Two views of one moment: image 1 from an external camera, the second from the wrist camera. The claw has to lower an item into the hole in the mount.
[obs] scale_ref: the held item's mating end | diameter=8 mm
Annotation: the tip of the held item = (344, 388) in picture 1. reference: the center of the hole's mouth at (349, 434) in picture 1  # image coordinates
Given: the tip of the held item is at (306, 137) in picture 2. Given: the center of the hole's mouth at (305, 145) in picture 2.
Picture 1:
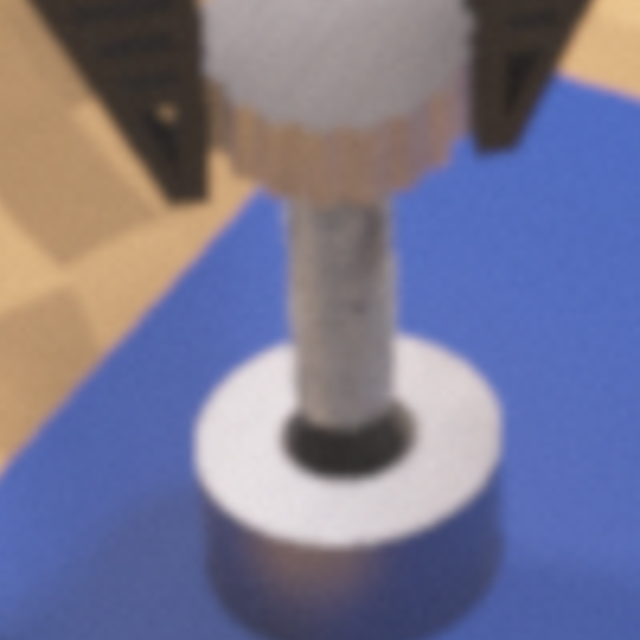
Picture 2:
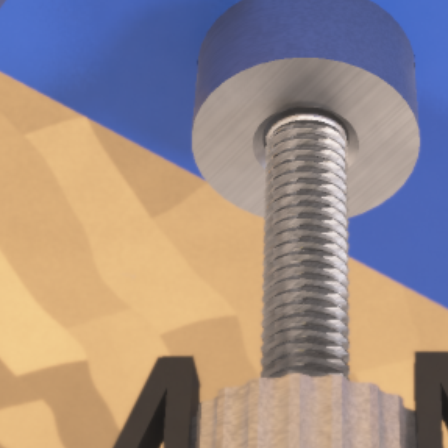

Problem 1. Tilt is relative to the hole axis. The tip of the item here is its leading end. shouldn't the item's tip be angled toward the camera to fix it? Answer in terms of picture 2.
no
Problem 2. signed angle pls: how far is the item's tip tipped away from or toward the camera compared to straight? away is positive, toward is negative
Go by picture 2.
-10°
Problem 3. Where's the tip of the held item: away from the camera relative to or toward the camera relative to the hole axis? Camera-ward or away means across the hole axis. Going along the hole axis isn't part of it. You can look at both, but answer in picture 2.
toward
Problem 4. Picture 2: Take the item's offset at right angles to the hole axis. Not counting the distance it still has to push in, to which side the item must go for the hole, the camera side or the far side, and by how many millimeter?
To the far side, 3 mm.
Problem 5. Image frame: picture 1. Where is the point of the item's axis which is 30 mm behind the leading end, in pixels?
(337, 109)
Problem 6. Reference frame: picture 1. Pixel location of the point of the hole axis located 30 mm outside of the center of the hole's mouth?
(332, 107)
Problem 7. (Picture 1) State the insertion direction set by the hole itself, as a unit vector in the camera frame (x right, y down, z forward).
[0.01, 0.90, 0.44]
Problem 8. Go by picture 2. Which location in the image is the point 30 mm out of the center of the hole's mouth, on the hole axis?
(303, 390)
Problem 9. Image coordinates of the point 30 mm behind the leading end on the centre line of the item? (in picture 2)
(305, 419)
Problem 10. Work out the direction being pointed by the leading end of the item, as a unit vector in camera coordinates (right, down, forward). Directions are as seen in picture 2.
[0.00, -0.85, 0.52]
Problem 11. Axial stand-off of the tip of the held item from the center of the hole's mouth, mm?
2 mm
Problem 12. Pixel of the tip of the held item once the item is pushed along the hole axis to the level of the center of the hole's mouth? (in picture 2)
(307, 124)
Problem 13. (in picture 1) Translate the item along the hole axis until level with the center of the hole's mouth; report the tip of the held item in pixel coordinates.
(345, 407)
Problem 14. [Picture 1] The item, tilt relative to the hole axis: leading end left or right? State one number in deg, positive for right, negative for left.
-1
